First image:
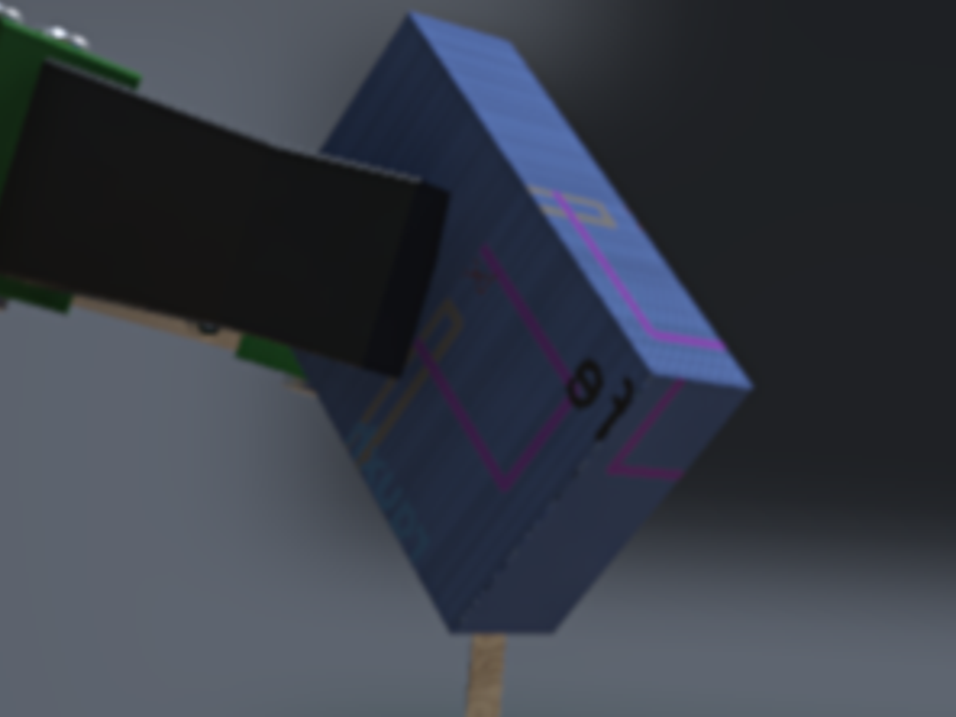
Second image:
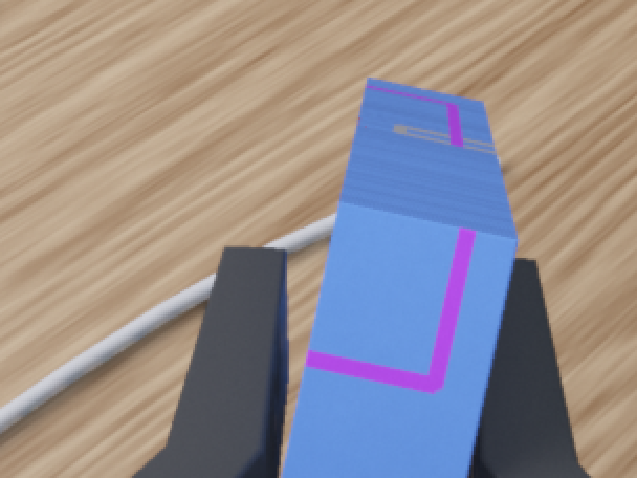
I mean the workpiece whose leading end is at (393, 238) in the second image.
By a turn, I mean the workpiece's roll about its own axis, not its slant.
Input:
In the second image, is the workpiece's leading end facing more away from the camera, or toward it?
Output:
away
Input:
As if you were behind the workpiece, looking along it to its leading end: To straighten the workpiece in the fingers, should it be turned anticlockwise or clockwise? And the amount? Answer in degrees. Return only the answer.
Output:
9° anticlockwise
